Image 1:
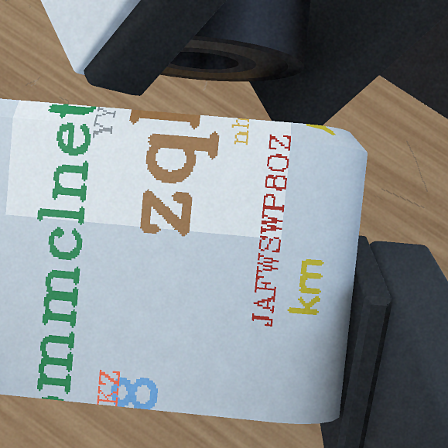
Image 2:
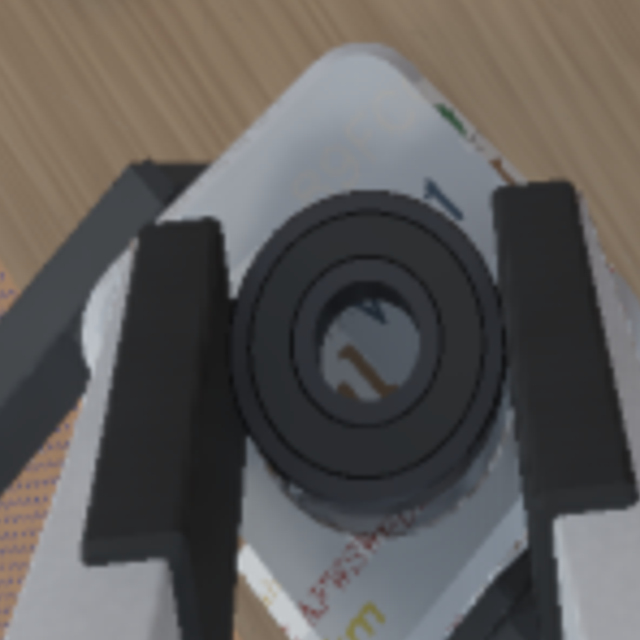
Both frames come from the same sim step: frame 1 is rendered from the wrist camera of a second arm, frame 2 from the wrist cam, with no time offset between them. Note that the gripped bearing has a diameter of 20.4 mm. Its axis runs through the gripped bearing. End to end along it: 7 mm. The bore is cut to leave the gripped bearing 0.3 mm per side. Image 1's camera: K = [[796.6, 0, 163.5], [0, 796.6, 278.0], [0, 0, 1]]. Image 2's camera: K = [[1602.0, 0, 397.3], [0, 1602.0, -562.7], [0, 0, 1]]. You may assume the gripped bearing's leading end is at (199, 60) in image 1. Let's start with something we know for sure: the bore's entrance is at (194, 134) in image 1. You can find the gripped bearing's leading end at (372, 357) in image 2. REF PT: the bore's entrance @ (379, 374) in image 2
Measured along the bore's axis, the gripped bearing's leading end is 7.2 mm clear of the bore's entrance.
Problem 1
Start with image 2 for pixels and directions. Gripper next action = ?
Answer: It's lined up and straight, so slide it straight in.
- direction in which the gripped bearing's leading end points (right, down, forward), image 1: [-0.09, 0.99, 0.07]
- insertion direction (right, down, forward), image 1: [-0.09, 0.99, 0.08]
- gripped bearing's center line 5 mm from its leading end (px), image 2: (368, 345)
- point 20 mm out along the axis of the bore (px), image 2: (362, 326)
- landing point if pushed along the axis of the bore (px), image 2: (378, 373)
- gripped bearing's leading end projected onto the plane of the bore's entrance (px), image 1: (192, 134)
